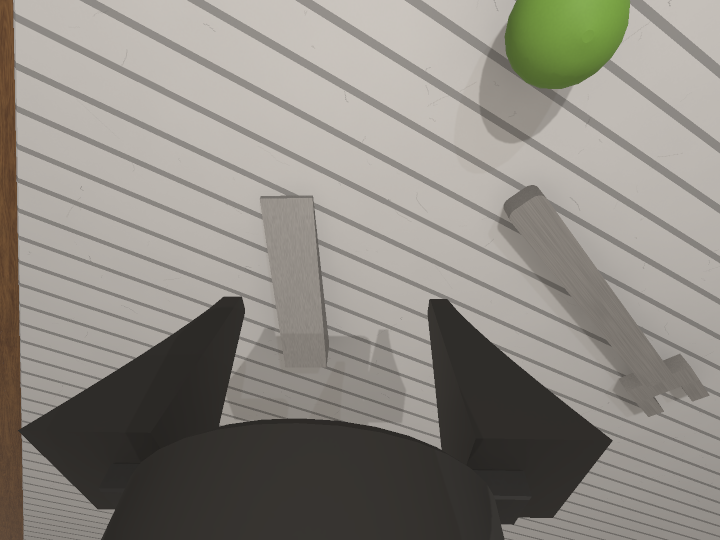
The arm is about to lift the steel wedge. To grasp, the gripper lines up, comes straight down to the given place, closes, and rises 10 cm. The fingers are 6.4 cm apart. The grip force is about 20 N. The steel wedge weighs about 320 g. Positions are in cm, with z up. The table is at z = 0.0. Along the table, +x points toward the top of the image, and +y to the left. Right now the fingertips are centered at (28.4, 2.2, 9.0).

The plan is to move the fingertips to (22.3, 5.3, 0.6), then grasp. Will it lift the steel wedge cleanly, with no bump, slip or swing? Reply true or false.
true
